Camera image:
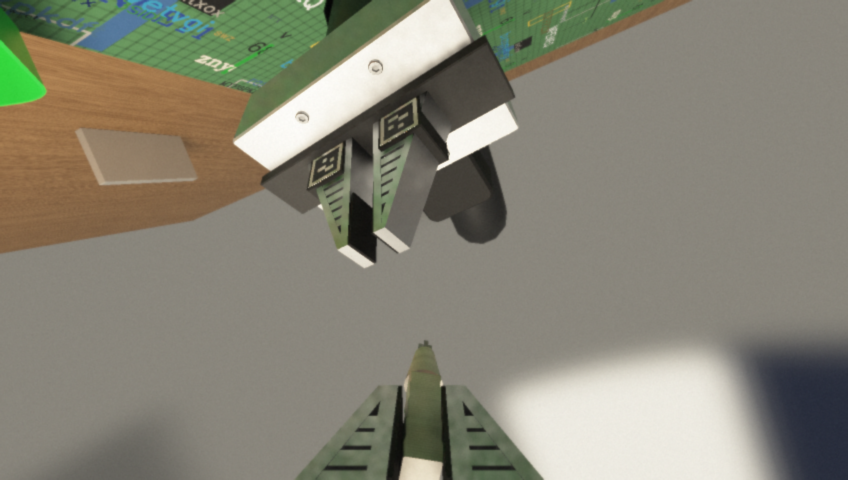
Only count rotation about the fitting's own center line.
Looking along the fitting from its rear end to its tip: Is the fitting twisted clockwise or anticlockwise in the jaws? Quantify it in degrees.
Clockwise, 10 degrees
